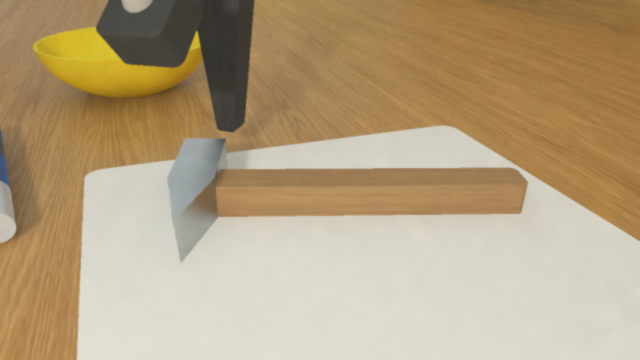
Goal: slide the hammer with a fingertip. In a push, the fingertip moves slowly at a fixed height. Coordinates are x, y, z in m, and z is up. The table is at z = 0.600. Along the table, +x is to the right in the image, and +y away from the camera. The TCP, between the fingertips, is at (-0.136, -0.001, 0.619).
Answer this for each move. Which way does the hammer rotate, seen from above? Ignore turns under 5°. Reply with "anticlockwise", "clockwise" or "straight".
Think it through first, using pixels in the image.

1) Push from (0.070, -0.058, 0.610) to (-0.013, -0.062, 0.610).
Center of mass: (216, 185)
Path: (582, 185) to (436, 186)
The line of the push goes through the center of mass.
That leaves almost no lever to turn it.
Answer: straight
